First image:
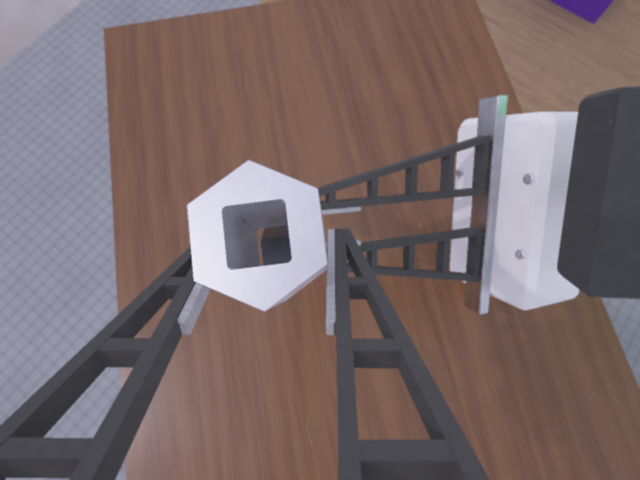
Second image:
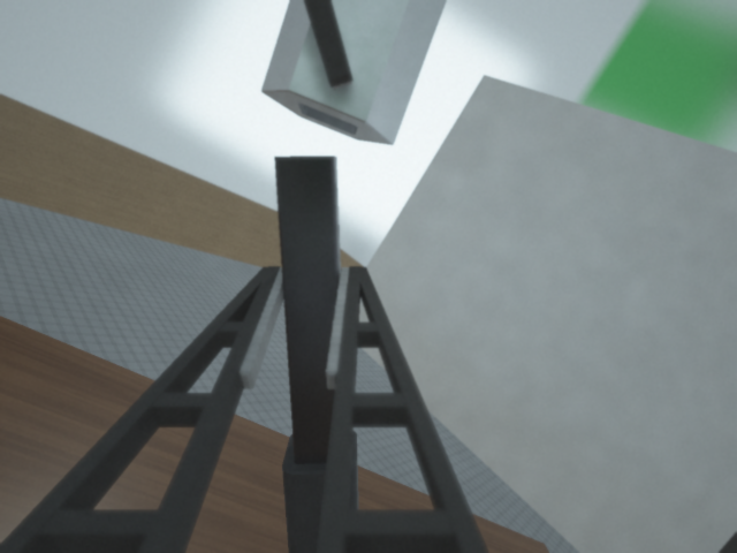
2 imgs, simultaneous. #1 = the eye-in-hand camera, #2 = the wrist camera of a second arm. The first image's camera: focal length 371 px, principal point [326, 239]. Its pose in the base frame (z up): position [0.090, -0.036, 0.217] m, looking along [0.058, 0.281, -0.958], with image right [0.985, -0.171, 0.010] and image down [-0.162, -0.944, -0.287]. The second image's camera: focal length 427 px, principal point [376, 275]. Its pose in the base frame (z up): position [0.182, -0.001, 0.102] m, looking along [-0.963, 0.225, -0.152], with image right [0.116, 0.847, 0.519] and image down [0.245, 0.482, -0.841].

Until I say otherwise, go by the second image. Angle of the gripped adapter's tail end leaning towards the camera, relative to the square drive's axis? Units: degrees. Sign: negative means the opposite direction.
-3

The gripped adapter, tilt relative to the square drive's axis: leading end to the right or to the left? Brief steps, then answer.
Leading end at [328, 119]
20 mm back along its center line: [359, 28]
If it were straight, that would be at [324, 17]
The difference has a component of 35.1 px to the right
At about 4.77 px/mm, that's 35.1 / 4.77 = 7.4 mm
Its tail end leans asin(7.4 / 20) = 22° that way, so its leading end points to the left
Answer: Left

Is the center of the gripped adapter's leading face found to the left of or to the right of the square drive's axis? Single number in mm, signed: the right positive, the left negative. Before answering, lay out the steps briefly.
Leading end at [328, 119], square drive at [307, 156]
Gap along the axis ≈ 7.7 mm
Pushed straight on, it lands at [329, 156]
Its miss has a component of 22.3 px to the right
Scale that way ≈ 4.51 px/mm
Offset = 22.3 / 4.51 = 4.9 mm
Answer: 4.9

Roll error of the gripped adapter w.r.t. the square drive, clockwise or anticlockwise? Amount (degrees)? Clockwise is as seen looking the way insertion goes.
Anticlockwise, 3°
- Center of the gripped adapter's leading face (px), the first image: [280, 247]
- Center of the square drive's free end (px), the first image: [282, 256]
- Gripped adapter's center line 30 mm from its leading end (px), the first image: [261, 237]
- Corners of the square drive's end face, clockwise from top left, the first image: [260, 238], [300, 235], [303, 272], [264, 276]
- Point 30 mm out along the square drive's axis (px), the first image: [280, 293]
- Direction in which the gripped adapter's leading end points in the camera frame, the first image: [0.01, 0.10, 0.99]
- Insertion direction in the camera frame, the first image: [-0.10, -0.26, 0.96]
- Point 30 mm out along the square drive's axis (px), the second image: [300, 5]
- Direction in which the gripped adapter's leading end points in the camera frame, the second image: [-0.35, 0.93, 0.14]
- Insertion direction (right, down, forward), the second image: [0.01, 0.97, 0.25]
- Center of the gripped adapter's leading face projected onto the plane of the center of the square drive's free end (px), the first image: [281, 241]
